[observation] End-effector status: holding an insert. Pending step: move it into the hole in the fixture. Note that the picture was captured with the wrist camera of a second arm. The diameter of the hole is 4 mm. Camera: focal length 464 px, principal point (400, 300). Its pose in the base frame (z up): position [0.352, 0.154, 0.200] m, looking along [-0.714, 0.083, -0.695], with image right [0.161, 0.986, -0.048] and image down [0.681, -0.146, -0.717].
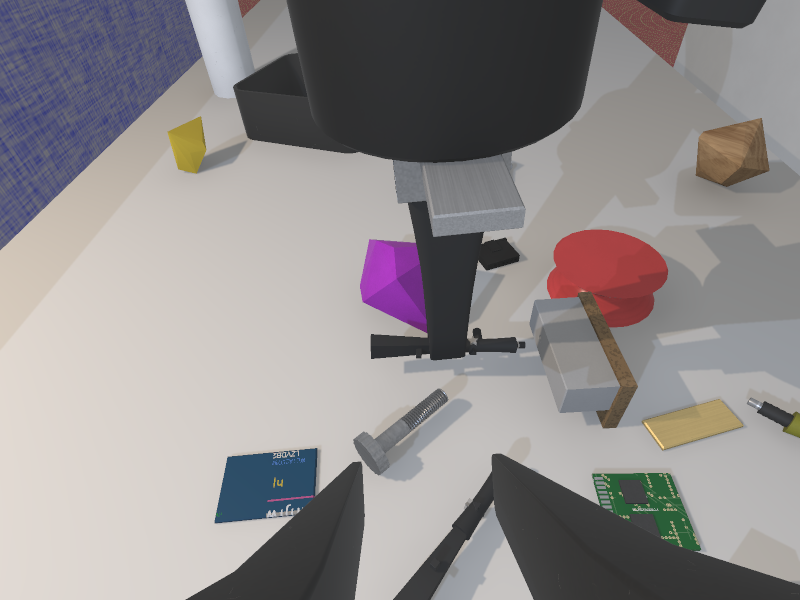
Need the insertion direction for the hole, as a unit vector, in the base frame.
[0.12, 0.99, 0.00]
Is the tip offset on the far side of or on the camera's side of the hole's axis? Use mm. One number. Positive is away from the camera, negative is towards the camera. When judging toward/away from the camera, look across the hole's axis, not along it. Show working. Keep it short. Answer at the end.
Tip at (524, 344), hole at (540, 338)
Gap along the axis ≈ 7.1 mm
Pushed straight in, it lands at (538, 343)
Its miss has a component of 1.7 px away from the camera
Scale that way ≈ 0.58 px/mm
Offset = 1.7 / 0.58 = 2.9 mm
=> 2.9
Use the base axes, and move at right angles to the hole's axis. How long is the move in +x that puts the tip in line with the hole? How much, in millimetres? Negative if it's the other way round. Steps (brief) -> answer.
Move down in the image ≈ -2.5 mm, along [0.76, -0.09, -0.64]
Move away from the camera ≈ -3.0 mm, along [-0.64, 0.08, -0.77]
x: -2.5 × 0.76 + -3.0 × -0.64 = 0.0 mm
=> 0.0
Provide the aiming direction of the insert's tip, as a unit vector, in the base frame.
[0.15, 0.99, -0.05]
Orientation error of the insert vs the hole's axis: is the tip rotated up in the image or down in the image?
down
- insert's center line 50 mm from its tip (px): (425, 345)
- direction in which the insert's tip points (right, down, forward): [1.00, -0.01, 0.01]
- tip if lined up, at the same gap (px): (525, 339)
